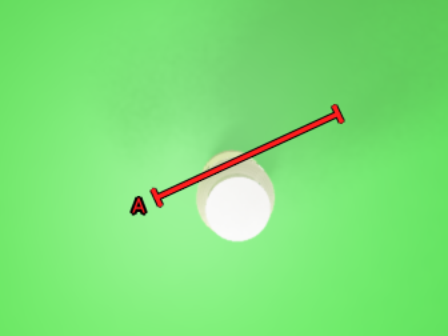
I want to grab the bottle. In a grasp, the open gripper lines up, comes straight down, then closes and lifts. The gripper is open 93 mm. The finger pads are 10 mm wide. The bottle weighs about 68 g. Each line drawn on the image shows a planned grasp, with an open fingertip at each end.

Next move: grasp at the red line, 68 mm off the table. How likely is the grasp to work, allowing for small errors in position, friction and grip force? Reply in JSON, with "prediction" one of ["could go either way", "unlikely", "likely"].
{"prediction": "unlikely"}
